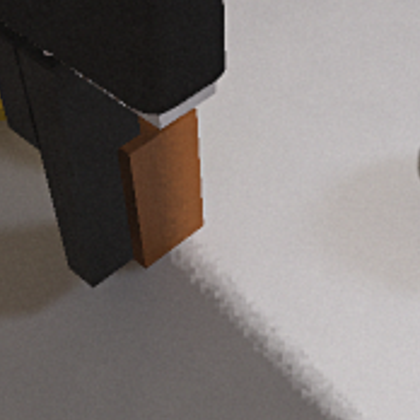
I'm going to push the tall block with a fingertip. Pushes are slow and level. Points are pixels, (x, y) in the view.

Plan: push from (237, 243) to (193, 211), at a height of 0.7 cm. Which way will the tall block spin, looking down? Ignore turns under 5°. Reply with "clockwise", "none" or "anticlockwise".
anticlockwise
